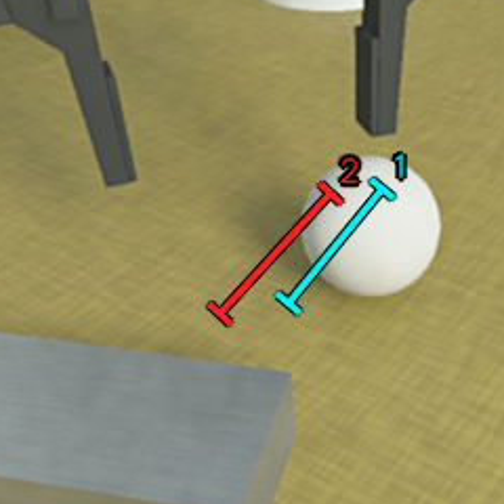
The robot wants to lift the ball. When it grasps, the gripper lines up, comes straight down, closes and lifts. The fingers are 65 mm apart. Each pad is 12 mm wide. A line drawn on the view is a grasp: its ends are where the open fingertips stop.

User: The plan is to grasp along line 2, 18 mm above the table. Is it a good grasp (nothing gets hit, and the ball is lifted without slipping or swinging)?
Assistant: No
